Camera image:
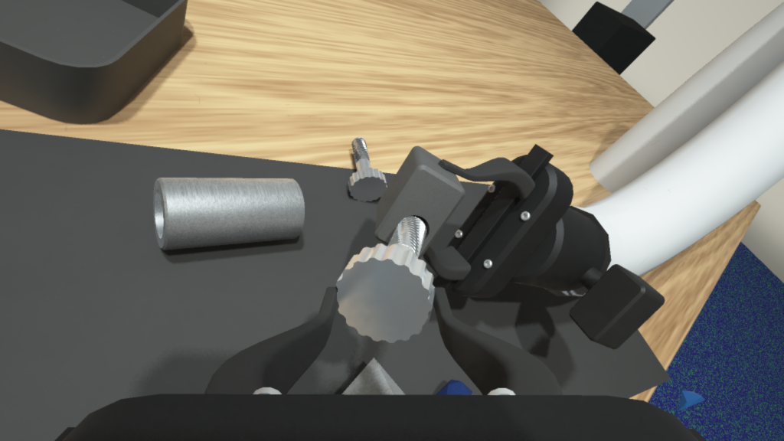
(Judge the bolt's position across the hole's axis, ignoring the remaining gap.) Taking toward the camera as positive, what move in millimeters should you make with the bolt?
-4 mm
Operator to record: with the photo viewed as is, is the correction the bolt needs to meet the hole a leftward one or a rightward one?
Rightward
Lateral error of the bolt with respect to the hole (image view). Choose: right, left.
Left
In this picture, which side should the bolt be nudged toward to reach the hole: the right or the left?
It should be nudged toward the right.
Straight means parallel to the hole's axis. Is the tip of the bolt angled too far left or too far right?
Too far right
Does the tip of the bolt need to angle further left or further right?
Further left
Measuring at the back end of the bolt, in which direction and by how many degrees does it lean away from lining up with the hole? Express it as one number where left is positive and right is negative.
+12°
